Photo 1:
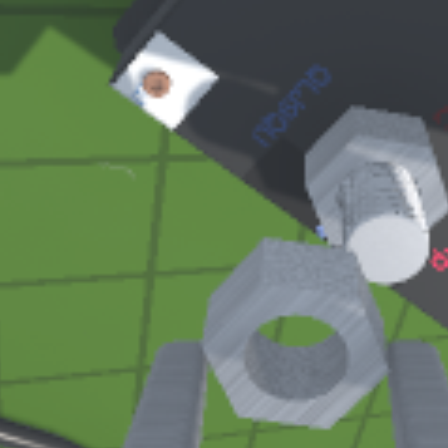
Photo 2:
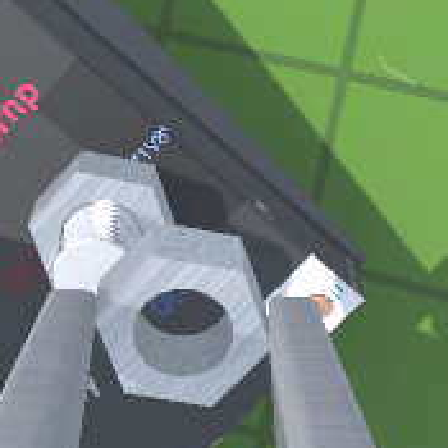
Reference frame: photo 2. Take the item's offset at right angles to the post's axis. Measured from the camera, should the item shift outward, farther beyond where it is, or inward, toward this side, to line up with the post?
Outward
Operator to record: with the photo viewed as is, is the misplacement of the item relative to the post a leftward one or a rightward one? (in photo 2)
Rightward
